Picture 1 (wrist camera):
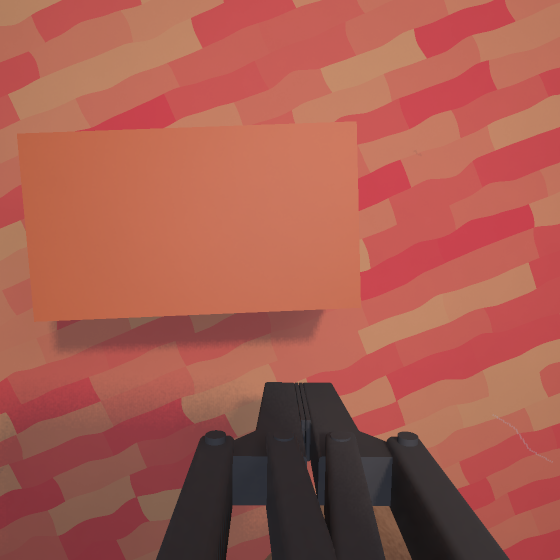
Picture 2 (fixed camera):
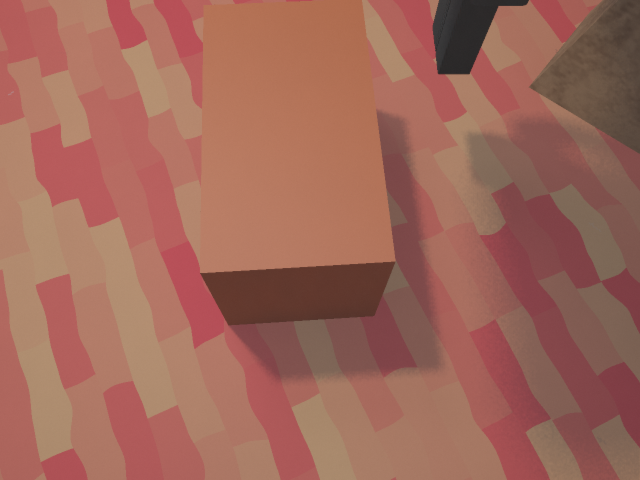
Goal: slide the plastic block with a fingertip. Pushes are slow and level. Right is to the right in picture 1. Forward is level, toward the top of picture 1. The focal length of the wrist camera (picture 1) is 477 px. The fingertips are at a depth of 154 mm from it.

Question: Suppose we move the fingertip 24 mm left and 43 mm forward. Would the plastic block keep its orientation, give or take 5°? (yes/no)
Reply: yes

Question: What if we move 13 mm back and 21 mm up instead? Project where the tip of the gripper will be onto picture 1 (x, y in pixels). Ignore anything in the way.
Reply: [302, 469]

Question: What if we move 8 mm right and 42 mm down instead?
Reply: [311, 363]
